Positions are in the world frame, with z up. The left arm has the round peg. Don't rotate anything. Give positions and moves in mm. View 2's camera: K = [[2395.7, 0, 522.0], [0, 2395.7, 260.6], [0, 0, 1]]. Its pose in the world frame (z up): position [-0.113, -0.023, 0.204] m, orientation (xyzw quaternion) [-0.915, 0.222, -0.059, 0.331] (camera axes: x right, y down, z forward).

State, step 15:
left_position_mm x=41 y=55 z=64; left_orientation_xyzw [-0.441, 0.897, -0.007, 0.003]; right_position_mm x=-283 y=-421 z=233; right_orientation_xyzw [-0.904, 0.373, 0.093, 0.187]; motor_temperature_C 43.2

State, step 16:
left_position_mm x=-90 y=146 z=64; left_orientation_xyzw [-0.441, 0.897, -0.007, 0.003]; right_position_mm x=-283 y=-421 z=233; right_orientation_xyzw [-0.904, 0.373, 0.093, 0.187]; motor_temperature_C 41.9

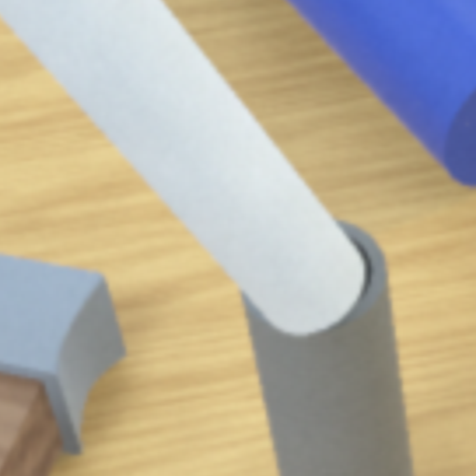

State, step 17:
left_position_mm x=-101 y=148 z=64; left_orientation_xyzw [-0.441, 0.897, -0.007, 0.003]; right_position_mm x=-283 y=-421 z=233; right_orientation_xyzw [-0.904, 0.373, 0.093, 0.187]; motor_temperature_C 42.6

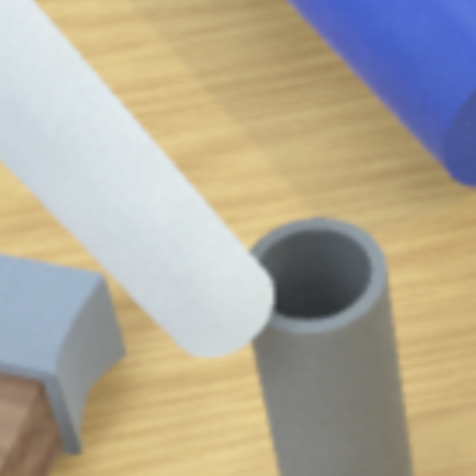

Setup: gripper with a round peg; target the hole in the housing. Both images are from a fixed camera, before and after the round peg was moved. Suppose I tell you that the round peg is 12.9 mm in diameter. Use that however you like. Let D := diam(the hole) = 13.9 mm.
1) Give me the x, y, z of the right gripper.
x=-283 y=-421 z=233
